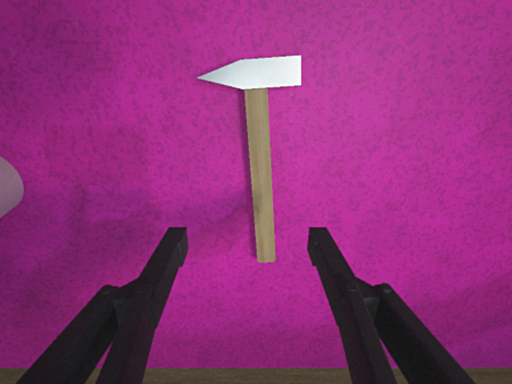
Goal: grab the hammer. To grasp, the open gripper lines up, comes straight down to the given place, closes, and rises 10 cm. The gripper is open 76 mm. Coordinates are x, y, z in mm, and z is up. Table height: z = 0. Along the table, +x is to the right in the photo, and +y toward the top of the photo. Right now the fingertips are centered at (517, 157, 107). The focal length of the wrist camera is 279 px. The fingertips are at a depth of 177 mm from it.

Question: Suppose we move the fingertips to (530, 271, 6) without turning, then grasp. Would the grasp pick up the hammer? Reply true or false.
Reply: false

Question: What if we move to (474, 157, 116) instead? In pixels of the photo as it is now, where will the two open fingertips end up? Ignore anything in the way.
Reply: (111, 248) and (239, 247)

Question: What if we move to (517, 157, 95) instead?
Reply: (191, 229) and (304, 229)

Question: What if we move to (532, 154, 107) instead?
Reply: (211, 241) and (330, 241)

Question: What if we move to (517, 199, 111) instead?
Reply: (178, 176) and (314, 177)

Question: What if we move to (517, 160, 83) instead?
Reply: (194, 216) and (301, 216)

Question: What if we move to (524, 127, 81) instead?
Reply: (207, 254) and (307, 253)

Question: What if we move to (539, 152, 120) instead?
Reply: (220, 256) and (347, 256)

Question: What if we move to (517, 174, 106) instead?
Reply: (185, 213) and (309, 213)
